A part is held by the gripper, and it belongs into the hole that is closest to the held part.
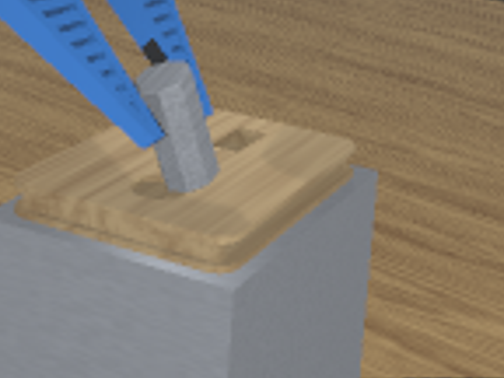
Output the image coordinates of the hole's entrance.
(160, 186)
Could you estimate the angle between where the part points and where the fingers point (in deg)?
40.5 degrees
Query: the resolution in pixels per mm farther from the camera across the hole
1.7
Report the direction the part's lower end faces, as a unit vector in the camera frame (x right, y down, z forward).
[0.17, 0.90, 0.40]
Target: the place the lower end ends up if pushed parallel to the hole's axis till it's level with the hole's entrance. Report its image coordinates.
(190, 197)
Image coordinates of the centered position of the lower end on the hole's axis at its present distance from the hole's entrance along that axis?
(162, 164)
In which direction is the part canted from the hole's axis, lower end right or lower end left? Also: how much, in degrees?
Right, 16.7 degrees
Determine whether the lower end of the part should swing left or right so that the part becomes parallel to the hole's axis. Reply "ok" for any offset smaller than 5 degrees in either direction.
Left
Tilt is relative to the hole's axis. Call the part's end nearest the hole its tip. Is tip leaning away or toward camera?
away
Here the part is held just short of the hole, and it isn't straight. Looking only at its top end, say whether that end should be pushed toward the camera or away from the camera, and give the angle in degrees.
Away from the camera, 12.1°
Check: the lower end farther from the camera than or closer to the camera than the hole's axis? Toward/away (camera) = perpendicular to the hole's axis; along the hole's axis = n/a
Closer
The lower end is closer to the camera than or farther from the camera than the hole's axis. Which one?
Closer
